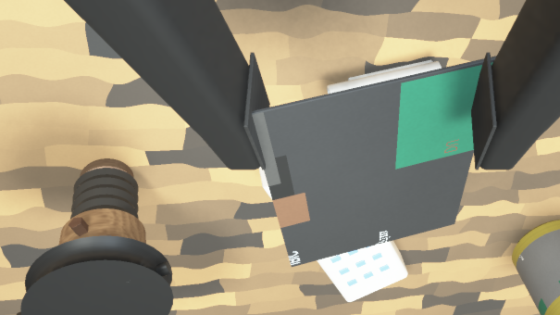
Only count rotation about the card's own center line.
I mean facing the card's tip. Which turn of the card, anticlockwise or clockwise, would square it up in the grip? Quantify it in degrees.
16° anticlockwise
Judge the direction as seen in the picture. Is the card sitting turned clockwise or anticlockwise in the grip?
Anticlockwise
